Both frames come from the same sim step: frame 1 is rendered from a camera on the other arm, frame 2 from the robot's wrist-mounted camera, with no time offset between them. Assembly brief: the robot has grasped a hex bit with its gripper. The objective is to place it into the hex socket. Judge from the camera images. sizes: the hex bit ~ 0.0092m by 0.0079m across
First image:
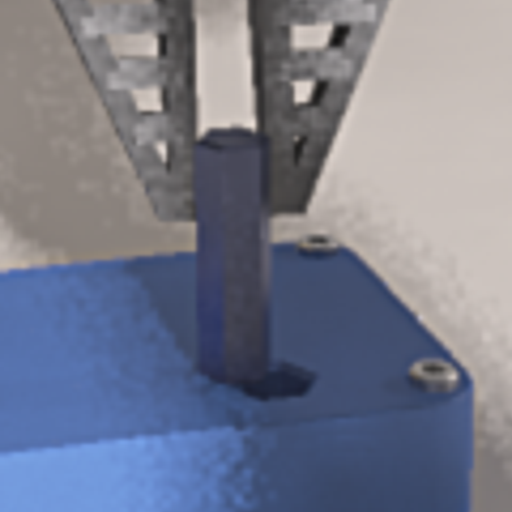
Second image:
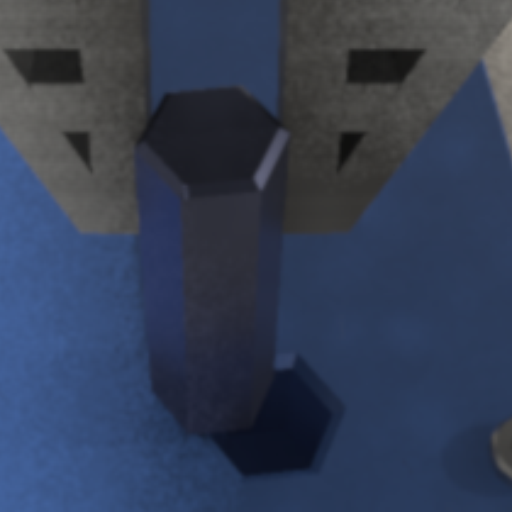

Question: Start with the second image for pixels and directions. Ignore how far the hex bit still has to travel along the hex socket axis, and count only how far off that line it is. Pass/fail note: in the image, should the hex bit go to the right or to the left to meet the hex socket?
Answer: To the right
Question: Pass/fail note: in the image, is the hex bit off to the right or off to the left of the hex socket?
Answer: Off to the left
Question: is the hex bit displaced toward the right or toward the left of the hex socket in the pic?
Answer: toward the left
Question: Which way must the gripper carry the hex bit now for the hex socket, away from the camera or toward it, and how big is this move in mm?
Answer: Toward the camera, 2.1 mm.
